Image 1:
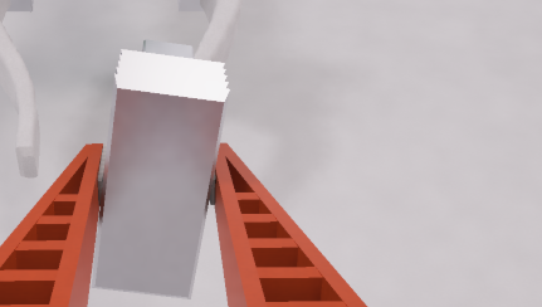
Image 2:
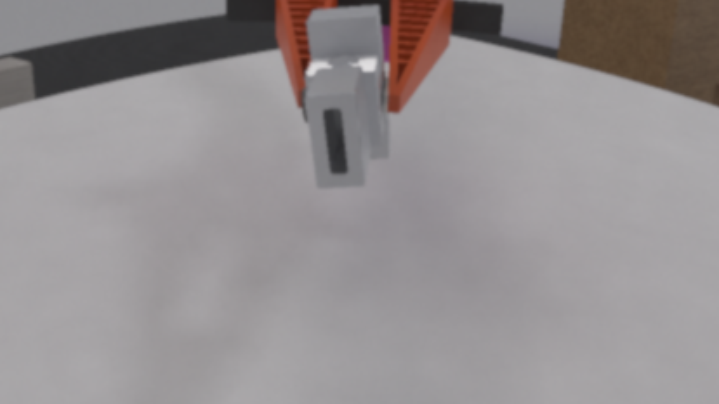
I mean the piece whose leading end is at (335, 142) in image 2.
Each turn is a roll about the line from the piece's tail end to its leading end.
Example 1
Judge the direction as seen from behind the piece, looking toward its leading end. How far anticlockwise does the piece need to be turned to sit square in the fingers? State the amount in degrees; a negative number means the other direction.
+7.7

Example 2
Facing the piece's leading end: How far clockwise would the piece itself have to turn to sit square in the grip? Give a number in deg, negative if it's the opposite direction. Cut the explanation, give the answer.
+7.7

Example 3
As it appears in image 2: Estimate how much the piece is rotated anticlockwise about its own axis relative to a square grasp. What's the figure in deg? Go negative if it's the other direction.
+7.7

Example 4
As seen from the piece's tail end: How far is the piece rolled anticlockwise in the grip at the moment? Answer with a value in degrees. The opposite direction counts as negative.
-7.7
